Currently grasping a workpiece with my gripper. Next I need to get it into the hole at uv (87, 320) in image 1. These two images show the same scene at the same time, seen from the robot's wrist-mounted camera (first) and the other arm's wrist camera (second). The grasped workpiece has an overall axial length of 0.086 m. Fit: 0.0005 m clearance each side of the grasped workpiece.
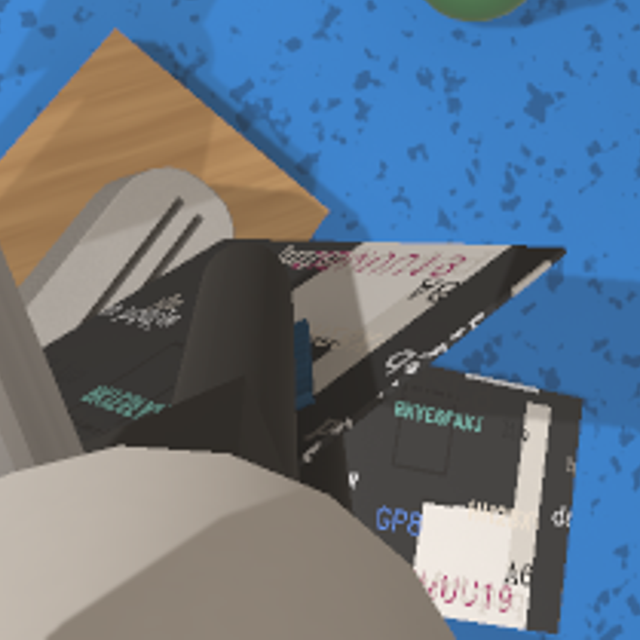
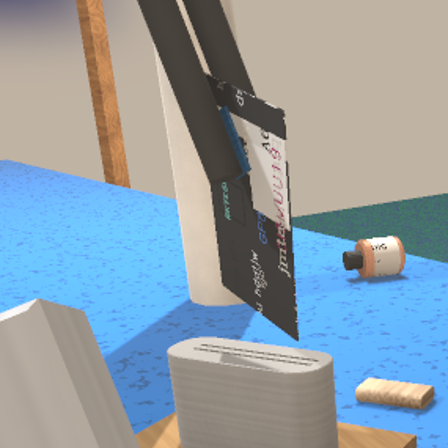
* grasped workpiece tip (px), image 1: (97, 317)
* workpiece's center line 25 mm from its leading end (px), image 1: (160, 328)
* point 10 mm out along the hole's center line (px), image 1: (95, 325)
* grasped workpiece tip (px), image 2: (258, 311)
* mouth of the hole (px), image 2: (258, 352)
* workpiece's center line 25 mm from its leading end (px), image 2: (253, 254)
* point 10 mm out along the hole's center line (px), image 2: (255, 328)
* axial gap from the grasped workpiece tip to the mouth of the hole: 16.6 mm
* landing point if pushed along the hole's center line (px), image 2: (262, 351)
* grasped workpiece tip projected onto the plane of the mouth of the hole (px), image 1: (85, 310)
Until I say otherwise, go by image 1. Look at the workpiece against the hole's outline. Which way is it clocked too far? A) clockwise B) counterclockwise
A
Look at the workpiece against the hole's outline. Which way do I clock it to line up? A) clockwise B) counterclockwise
B
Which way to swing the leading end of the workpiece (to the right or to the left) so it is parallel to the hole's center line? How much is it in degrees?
14° right
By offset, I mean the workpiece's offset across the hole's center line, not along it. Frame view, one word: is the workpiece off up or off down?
up
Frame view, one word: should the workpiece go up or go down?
down
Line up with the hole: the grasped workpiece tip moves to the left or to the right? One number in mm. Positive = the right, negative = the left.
+0.6
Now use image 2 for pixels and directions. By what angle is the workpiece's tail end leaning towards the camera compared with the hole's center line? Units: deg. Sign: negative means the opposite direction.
+14
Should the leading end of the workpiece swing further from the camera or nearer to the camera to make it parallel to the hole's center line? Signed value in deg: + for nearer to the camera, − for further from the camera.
+14
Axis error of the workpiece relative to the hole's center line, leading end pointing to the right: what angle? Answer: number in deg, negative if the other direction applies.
0
